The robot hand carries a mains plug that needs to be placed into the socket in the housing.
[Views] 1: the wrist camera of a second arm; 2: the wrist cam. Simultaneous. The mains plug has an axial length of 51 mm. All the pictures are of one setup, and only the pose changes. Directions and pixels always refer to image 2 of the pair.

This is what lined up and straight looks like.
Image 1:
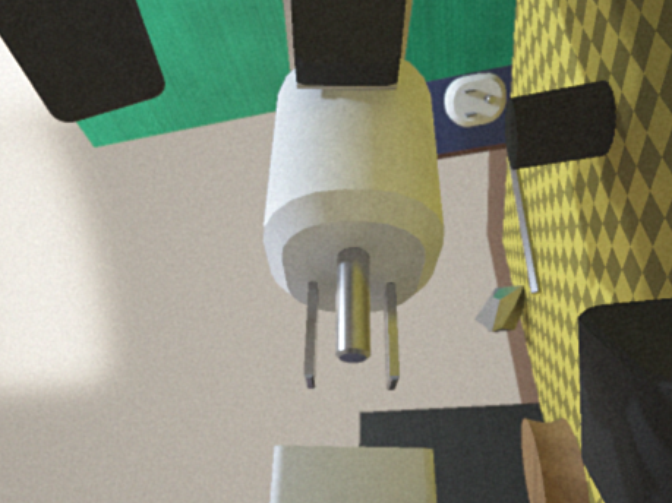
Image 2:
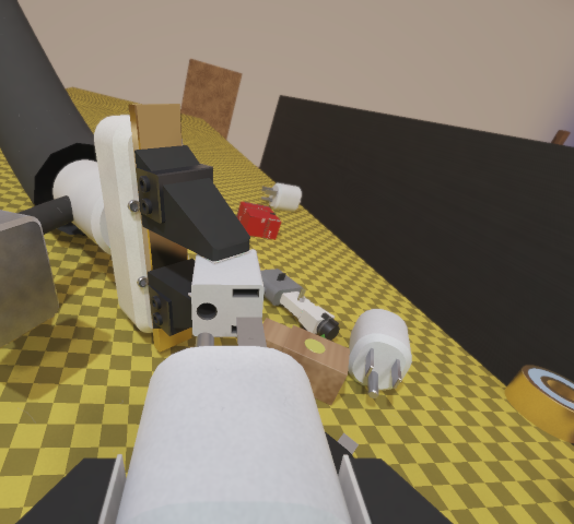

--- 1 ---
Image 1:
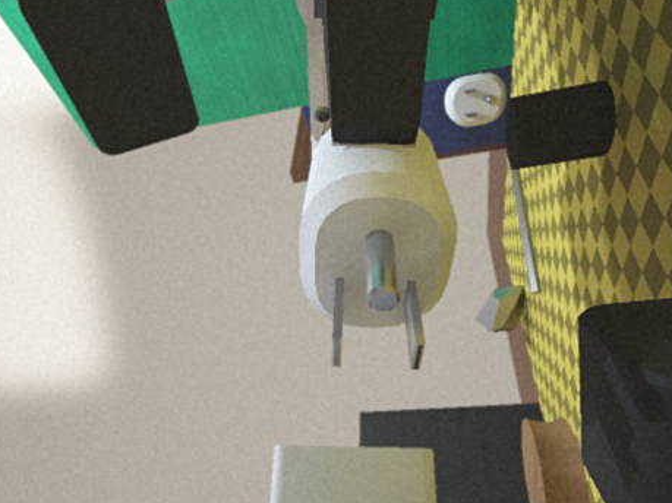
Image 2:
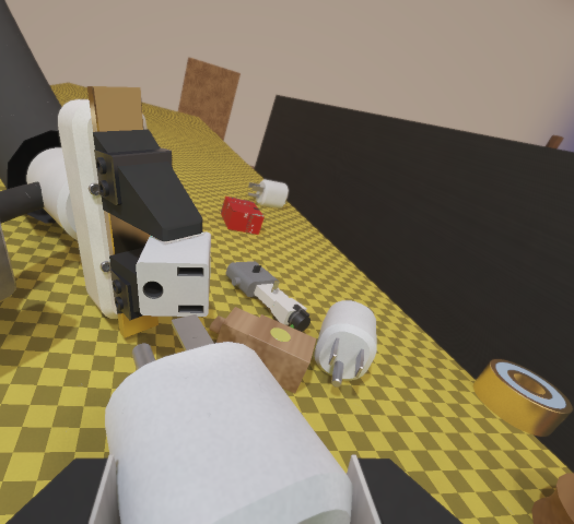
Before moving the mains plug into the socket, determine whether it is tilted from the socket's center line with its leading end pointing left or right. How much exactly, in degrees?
left, 23°
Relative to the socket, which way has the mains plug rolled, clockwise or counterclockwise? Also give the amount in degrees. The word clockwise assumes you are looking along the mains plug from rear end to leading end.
counterclockwise, 1°
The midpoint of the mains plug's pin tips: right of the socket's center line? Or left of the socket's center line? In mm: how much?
right, 0.9 mm
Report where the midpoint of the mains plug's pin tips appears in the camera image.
x=164, y=343
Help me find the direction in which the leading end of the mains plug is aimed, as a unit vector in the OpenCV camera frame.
[-0.40, -0.43, 0.81]
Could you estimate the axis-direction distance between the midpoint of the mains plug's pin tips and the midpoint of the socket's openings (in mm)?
18.8 mm

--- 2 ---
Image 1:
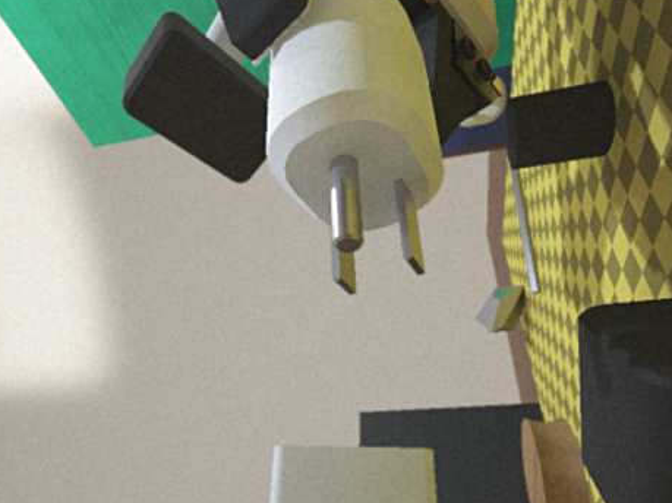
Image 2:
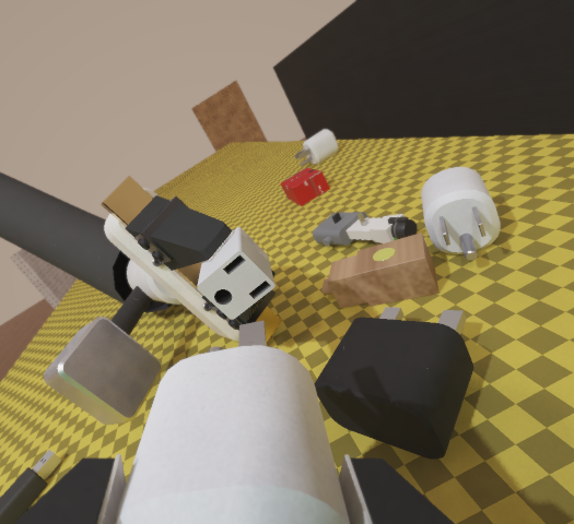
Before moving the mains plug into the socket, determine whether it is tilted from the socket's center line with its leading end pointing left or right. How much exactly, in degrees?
right, 2°
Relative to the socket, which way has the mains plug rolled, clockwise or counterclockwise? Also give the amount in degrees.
clockwise, 28°
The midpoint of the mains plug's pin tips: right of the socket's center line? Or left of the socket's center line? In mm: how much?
right, 0.5 mm
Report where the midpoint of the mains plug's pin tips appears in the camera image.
x=238, y=348
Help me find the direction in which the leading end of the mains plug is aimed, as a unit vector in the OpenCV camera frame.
[0.06, -0.37, 0.93]
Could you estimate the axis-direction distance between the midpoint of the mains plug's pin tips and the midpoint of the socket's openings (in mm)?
30.0 mm

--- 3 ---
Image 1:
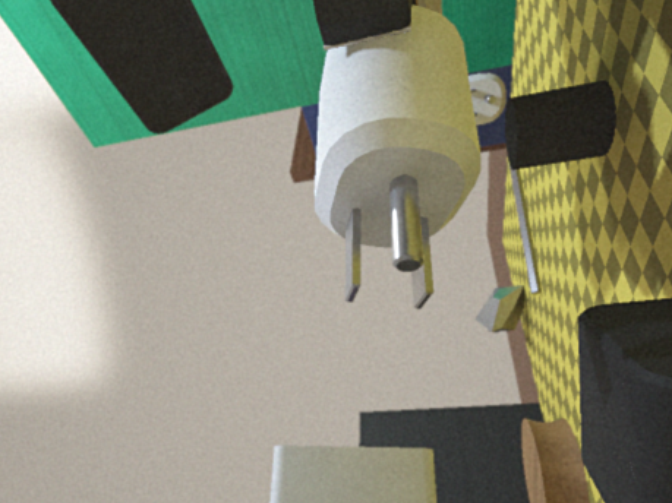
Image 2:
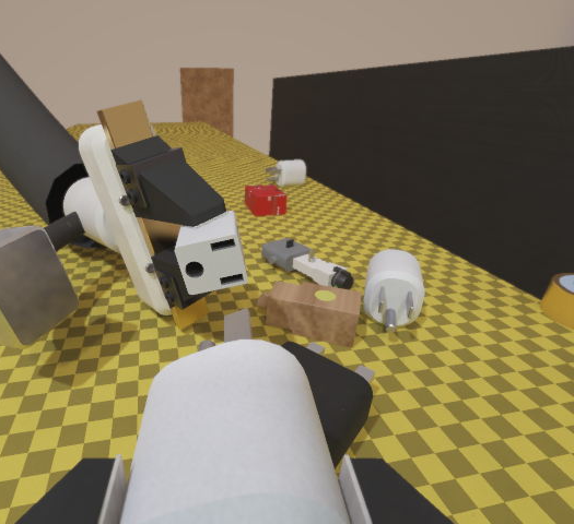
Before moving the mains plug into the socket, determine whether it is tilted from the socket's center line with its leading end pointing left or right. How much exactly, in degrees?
0°
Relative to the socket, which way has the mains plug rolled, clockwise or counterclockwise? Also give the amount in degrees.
counterclockwise, 10°
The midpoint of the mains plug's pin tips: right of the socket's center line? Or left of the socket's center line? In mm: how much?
right, 4.5 mm
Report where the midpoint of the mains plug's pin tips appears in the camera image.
x=227, y=338
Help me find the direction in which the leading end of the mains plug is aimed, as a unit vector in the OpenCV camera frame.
[-0.01, -0.45, 0.90]
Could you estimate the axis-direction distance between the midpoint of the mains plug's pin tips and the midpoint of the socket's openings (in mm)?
28.7 mm
